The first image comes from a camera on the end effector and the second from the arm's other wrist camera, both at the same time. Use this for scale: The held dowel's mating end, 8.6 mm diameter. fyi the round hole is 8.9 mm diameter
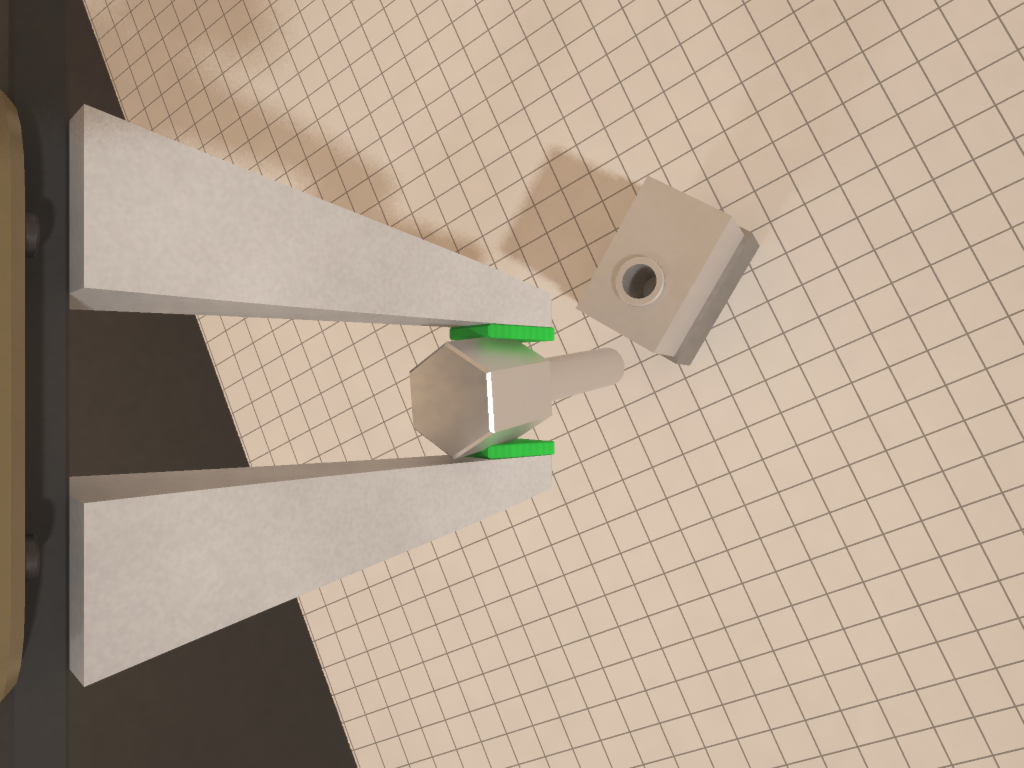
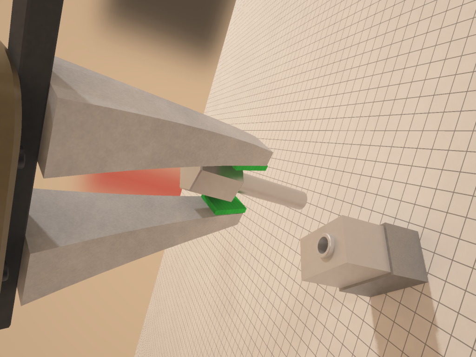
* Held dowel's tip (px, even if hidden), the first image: (609, 366)
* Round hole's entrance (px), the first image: (639, 281)
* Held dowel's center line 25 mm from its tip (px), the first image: (552, 378)
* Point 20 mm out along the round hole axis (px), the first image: (618, 270)
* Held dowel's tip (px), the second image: (302, 200)
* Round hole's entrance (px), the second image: (322, 245)
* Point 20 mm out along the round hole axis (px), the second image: (288, 237)
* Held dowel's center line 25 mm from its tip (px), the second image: (259, 188)
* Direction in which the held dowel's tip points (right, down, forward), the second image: [0.82, 0.25, 0.52]
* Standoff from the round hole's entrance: 0.0245 m
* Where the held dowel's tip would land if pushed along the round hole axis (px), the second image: (345, 212)
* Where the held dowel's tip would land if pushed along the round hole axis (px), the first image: (635, 368)

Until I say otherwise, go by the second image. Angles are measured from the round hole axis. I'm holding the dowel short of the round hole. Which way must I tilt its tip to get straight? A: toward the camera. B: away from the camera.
A

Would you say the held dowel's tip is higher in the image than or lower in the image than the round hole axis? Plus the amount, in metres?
0.0183 m higher

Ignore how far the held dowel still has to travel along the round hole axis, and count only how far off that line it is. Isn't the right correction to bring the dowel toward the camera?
No

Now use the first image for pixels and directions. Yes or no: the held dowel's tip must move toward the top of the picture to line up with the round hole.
Yes
